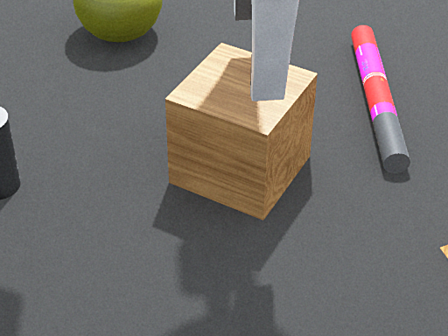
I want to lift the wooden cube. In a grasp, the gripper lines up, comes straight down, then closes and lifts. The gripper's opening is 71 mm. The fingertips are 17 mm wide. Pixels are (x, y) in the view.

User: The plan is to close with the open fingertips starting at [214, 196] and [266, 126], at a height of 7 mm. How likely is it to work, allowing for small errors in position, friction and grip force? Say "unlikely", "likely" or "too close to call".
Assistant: likely
